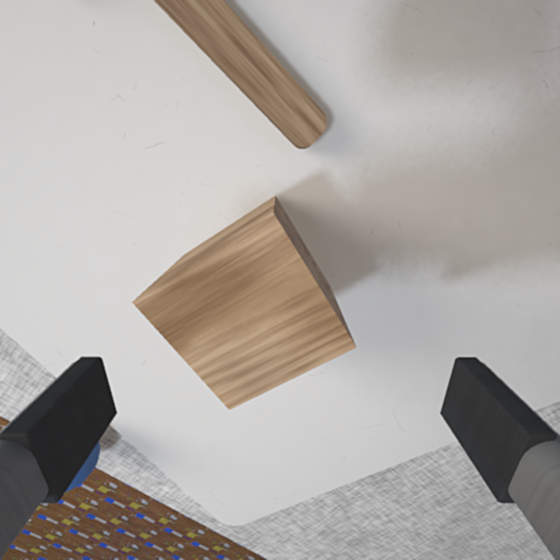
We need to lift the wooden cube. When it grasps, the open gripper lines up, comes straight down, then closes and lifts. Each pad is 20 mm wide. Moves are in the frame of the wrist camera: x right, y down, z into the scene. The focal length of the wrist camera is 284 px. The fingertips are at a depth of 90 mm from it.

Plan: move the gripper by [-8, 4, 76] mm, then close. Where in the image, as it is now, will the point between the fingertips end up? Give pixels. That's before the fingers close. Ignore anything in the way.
[265, 344]

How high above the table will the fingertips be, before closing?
17 mm

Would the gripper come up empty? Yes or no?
Yes
